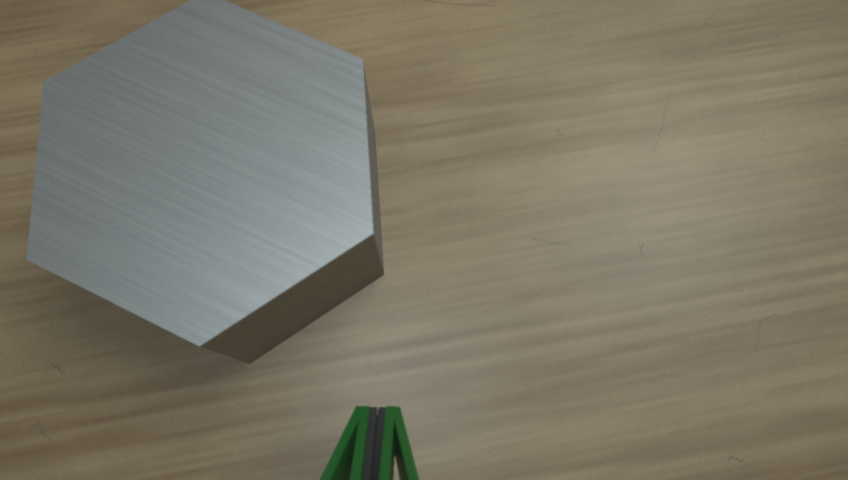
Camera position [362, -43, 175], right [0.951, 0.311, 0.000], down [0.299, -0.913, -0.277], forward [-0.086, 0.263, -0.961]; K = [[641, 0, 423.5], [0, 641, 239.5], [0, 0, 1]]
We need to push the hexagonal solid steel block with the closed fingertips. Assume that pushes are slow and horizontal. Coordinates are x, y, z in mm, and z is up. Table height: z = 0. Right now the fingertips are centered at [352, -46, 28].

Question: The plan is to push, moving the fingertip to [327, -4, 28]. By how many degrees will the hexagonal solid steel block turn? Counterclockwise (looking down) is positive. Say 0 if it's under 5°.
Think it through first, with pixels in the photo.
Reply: The push goes from [378, 422] to [336, 218].
In the photo, it goes mostly up.
The center of mass is at [228, 186]. Projected to the push's height, it's at [219, 175].
The push's line passes right of the center of mass.
Pushing up, right of the center of mass, turns it counterclockwise.
Answer: 14
